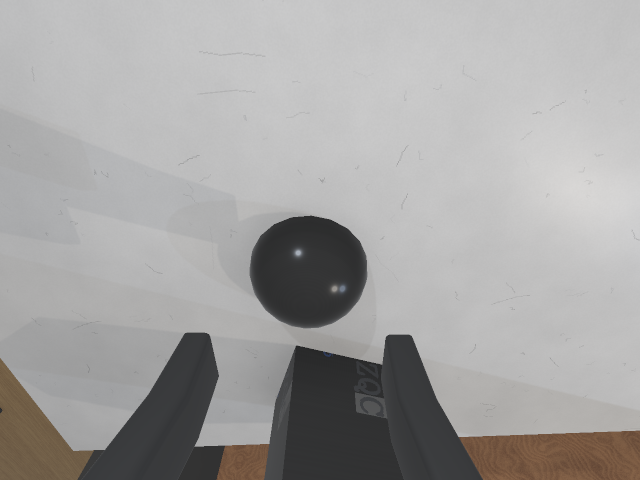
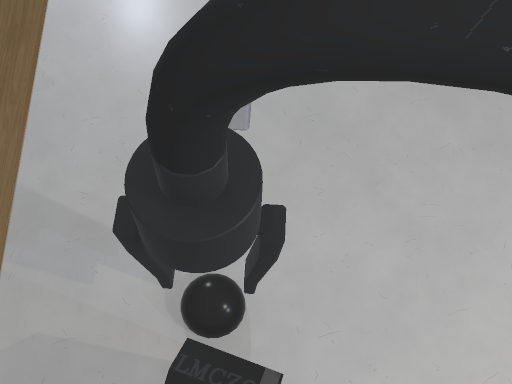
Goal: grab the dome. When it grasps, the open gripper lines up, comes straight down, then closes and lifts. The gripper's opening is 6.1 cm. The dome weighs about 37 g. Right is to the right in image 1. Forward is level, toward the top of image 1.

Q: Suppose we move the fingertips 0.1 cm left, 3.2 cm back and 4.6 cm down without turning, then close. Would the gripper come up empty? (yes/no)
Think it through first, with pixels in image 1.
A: Open fingertips: (245, 330) and (362, 332)
Their height above the table: 1.9 cm
Way in: clear.
The fingers overlap it by 0.8 cm from their tips.
They meet a corner or a slope.
That's too steep for friction to hold.
Answer: yes
